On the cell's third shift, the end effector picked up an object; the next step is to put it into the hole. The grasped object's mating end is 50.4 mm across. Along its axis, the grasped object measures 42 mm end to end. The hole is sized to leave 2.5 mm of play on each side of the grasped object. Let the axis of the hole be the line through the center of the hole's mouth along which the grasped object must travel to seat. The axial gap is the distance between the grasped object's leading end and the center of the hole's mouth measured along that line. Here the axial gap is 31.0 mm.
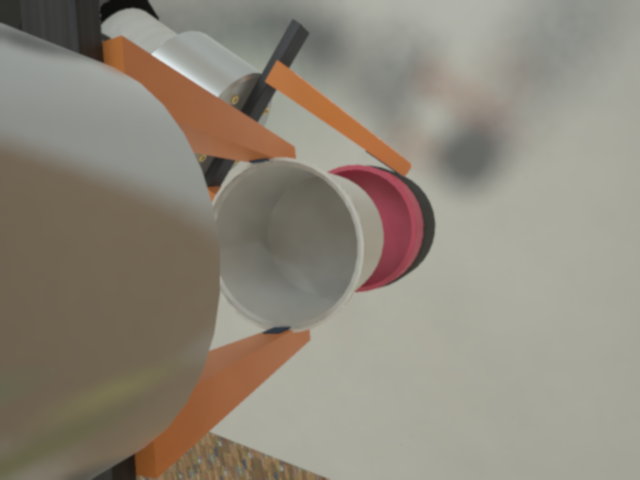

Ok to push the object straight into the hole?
No. Shift the object 3 mm nearer to the camera. Then guide it straight in.
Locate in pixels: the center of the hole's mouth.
[352, 228]
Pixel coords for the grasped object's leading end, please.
[322, 236]
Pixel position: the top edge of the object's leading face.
[314, 174]
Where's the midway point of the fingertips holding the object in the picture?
[297, 243]
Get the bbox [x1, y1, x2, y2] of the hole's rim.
[299, 169, 411, 287]
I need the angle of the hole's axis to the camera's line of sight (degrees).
18.0
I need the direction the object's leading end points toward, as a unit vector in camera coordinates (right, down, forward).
[0.34, -0.08, 0.94]
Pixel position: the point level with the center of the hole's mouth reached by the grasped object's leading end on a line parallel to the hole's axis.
[346, 233]
